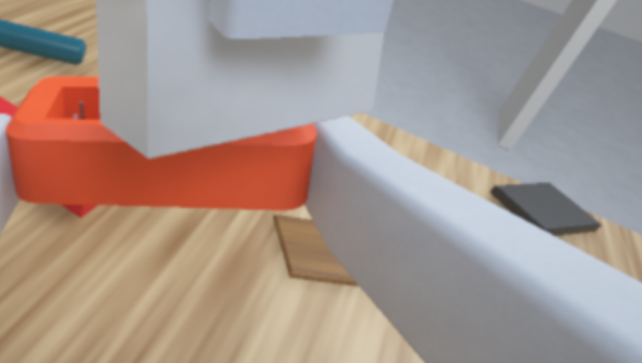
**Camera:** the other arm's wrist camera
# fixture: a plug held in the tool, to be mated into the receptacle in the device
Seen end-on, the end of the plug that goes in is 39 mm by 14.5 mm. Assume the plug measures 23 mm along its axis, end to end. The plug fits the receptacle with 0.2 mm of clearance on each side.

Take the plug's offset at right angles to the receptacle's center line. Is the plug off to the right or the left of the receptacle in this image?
The right

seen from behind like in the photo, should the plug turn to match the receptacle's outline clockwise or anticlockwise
clockwise

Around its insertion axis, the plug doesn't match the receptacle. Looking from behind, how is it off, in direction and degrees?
Counter-clockwise by 33°

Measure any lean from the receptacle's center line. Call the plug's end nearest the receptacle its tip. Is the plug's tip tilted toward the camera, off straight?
Yes.

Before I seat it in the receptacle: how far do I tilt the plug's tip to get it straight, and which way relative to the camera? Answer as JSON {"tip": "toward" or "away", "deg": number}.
{"tip": "away", "deg": 8}

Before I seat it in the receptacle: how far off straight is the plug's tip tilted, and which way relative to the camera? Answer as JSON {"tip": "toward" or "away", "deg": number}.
{"tip": "toward", "deg": 8}

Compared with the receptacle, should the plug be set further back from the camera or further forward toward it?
Further back

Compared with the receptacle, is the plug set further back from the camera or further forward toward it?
Further forward
